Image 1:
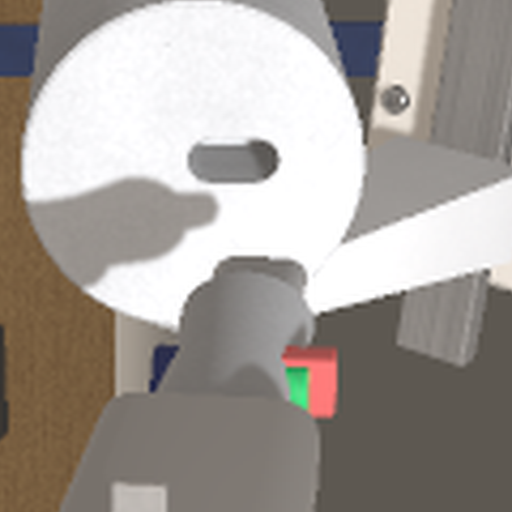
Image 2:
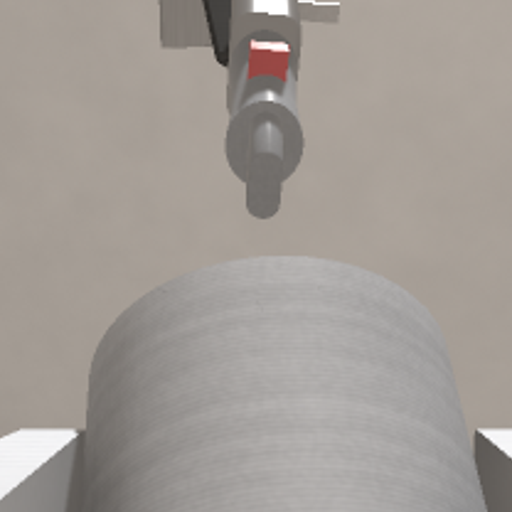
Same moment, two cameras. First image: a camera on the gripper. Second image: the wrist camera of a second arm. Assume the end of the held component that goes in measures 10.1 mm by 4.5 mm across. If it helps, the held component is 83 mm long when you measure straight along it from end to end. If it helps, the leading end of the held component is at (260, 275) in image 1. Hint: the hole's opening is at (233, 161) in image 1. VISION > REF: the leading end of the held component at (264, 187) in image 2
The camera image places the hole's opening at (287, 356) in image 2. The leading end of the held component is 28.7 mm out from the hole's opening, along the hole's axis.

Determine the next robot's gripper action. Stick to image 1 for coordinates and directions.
Swing the held component's tail end 9.8° to the right and 5.6° further from the camera, pivoting on its tip. Roll it 2.7° clockwise, as seen from its tail end. Shift the held component 1.2 mm to the left and 1.0 mm nearer to the camera. Then slide it straight in.
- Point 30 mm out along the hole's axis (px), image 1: (248, 274)
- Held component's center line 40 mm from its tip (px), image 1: (207, 457)
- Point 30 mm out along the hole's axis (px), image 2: (269, 189)
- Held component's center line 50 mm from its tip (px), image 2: (263, 46)
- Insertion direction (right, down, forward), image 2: [0.07, 0.73, -0.68]
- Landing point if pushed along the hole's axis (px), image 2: (281, 348)
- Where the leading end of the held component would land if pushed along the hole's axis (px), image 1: (244, 168)
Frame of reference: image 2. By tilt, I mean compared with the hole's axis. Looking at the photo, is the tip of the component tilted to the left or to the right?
To the left.
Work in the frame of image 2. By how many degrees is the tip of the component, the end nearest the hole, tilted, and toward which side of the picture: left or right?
2.3° to the left
